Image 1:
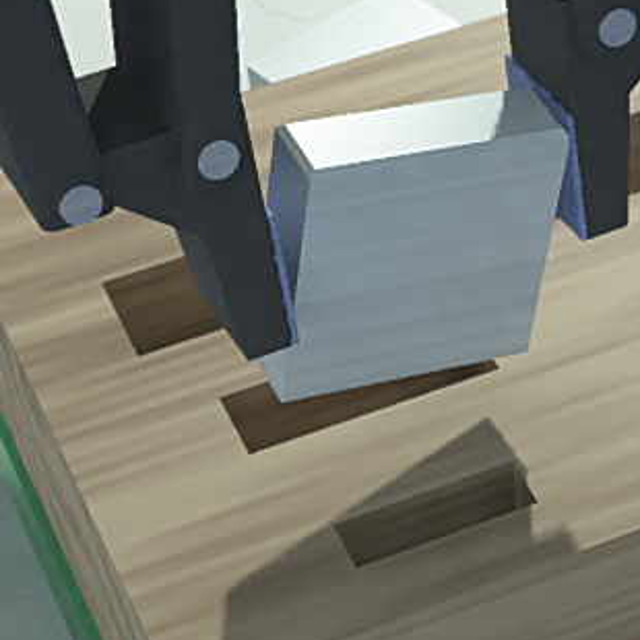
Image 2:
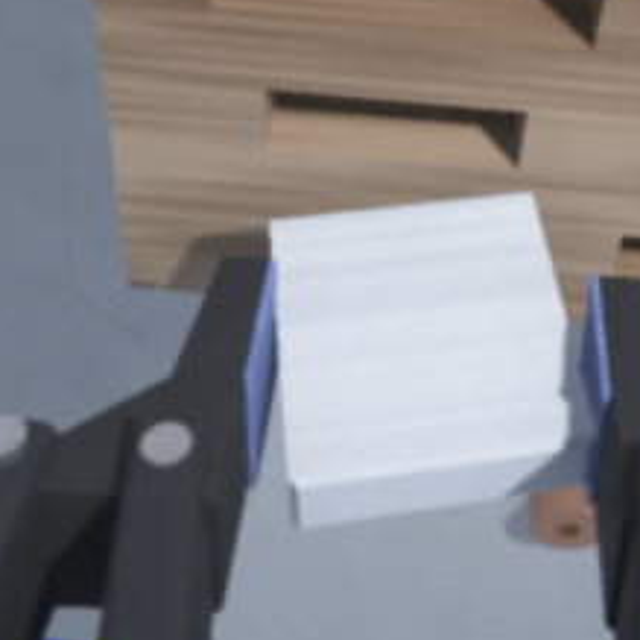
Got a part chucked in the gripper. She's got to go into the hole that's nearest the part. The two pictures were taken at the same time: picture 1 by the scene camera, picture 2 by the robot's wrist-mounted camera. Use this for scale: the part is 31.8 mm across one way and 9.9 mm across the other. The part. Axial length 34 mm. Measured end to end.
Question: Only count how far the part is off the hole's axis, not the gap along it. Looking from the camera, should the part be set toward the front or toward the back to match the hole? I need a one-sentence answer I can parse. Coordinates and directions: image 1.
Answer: It should be set toward the back.
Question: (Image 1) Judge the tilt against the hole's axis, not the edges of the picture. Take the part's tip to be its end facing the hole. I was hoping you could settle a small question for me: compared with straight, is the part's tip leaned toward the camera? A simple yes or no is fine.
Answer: Yes
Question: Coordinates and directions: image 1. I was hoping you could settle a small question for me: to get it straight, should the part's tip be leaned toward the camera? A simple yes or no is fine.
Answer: No
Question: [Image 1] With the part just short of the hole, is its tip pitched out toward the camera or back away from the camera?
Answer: Out toward the camera
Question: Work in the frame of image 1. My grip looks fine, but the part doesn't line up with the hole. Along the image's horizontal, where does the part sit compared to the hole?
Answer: To the right of it.
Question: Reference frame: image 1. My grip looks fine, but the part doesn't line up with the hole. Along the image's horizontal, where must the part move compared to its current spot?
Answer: To the left of it.
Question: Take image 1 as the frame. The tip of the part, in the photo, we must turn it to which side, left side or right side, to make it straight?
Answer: right
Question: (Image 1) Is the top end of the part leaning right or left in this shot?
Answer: Right.
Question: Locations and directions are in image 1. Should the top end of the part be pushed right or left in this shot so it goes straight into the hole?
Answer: Left.
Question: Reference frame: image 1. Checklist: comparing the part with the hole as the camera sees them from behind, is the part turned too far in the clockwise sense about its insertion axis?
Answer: No
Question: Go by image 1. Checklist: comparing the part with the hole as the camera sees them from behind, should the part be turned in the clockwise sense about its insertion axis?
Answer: Yes
